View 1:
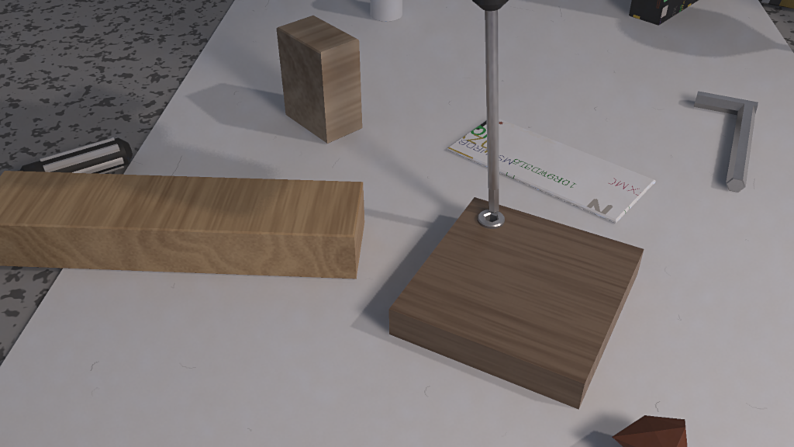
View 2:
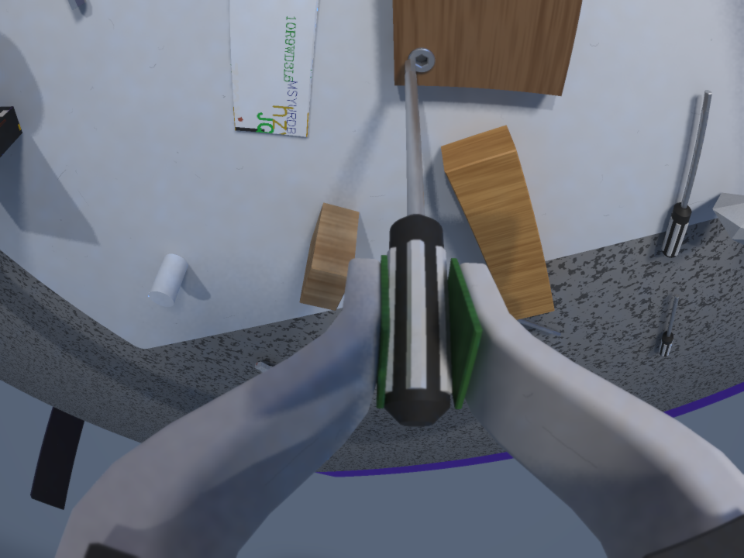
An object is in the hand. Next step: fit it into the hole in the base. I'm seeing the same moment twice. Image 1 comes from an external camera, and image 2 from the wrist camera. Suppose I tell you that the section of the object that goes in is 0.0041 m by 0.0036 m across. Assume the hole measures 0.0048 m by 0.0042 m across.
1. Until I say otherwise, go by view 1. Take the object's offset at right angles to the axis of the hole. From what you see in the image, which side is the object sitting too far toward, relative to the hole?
The right

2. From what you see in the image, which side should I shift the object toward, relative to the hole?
The left

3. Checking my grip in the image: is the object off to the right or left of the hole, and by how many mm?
Right, 0.7 mm

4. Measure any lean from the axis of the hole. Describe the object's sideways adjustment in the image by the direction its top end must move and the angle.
Right, 5°

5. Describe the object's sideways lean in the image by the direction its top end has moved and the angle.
Left, 5°

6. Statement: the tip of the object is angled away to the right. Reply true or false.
true

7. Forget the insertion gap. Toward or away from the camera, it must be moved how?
Toward the camera

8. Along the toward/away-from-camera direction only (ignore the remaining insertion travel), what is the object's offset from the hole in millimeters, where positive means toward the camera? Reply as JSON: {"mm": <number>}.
{"mm": -4.3}

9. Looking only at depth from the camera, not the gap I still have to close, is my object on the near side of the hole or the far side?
It's on the far side.

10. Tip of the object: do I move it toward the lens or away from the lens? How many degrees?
Away from the lens, 2°

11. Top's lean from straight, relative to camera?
2° away from the camera.

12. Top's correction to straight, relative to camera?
2° toward the camera.
